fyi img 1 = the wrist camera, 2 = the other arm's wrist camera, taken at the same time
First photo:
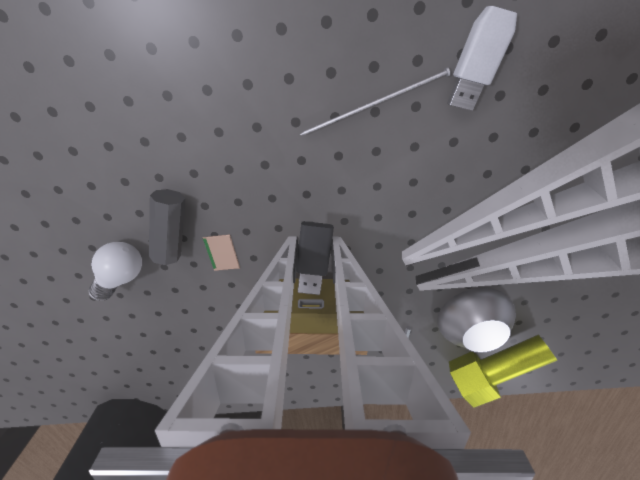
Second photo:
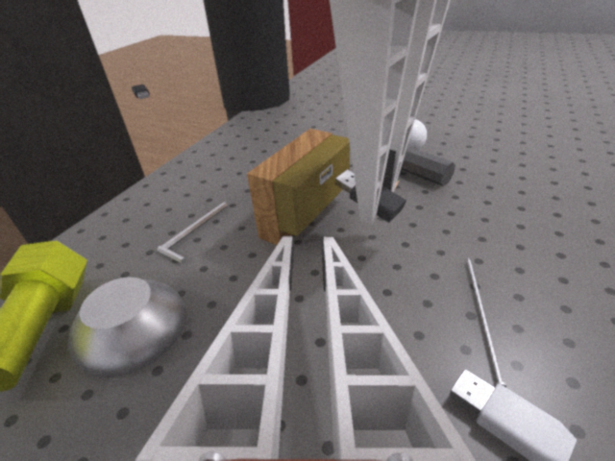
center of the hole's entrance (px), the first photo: [310, 303]
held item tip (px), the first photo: [308, 291]
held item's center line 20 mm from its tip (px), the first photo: [313, 258]
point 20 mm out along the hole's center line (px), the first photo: [310, 275]
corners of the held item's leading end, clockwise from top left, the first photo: [298, 288], [319, 291], [319, 294], [297, 292]
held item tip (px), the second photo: [340, 176]
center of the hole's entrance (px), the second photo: [326, 174]
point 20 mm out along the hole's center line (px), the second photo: [357, 182]
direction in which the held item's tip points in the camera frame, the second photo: [-0.77, -0.54, 0.34]
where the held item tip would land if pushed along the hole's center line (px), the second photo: [327, 173]
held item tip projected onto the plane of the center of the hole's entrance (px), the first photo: [308, 303]

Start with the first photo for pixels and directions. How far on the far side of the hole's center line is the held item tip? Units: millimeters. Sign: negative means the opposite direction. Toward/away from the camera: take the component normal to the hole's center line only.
-0.2

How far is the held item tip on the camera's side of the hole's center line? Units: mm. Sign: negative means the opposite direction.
0.2

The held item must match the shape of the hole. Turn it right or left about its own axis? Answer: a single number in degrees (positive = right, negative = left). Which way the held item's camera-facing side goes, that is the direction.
0

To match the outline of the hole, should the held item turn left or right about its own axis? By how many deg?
0°

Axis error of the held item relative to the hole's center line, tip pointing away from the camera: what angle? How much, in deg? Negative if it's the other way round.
-14

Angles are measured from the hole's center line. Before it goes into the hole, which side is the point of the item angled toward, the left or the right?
It's angled toward the left.

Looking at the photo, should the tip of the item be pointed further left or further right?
It should be pointed further right.

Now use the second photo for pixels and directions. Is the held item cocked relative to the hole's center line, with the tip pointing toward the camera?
yes
